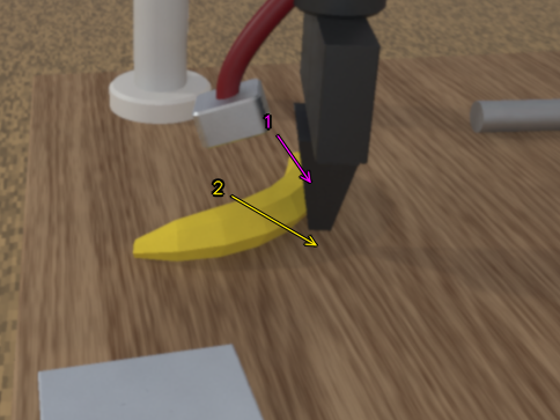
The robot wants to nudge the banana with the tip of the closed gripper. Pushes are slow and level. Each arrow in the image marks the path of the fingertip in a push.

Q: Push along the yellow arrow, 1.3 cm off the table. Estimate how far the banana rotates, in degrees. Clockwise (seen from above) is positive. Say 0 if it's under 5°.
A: -32
